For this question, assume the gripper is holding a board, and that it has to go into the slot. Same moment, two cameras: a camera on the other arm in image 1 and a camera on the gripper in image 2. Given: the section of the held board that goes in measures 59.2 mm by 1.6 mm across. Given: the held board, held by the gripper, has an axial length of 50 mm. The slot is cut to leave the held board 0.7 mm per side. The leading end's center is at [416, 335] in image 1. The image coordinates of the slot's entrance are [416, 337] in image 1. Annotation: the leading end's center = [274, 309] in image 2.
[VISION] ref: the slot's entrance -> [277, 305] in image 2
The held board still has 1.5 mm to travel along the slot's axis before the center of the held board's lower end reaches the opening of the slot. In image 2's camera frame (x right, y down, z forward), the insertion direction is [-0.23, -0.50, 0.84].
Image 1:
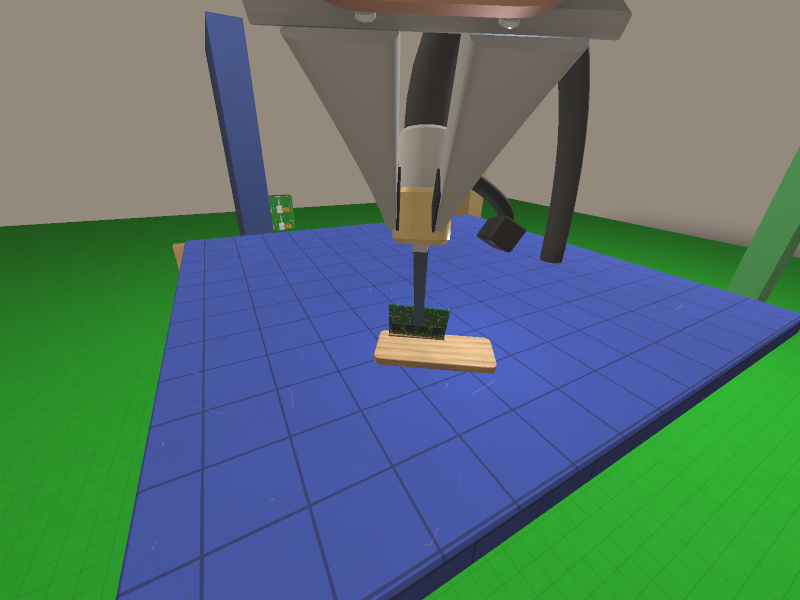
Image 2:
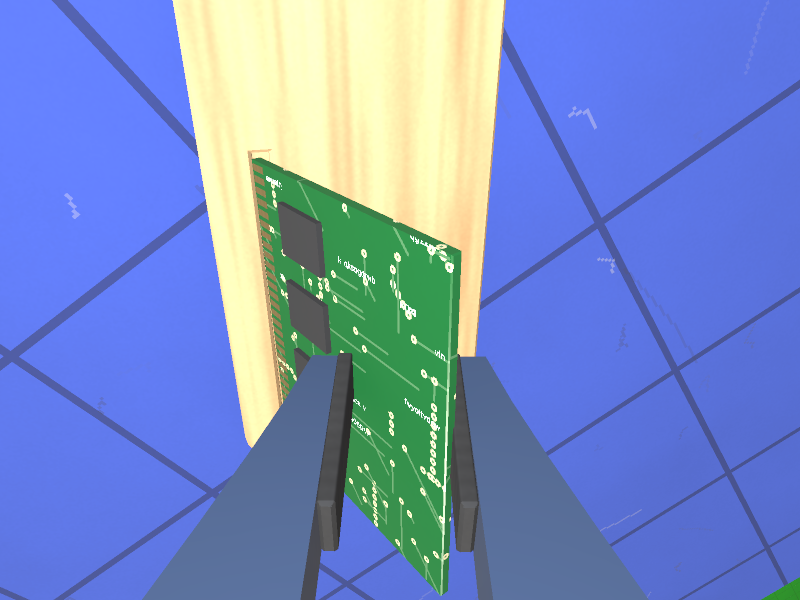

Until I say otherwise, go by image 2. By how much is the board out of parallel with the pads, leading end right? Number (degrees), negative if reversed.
-38
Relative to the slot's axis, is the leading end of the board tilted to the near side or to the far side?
Far side
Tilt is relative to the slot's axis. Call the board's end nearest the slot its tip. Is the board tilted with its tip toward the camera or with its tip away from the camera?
It's tilted 2° with its tip away from the camera.
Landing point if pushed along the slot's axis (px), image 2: [274, 305]
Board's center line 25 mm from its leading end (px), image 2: [346, 368]
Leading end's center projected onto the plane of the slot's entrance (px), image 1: [416, 336]
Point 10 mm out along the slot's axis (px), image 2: [281, 333]
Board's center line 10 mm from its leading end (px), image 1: [416, 330]
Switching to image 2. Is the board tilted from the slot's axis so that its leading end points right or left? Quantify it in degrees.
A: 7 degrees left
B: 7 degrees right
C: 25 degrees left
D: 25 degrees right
C
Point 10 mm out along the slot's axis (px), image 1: [416, 329]
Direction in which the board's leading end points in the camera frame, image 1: [-0.02, 0.64, 0.77]
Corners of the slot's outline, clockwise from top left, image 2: [251, 153], [269, 152], [297, 422], [284, 424]
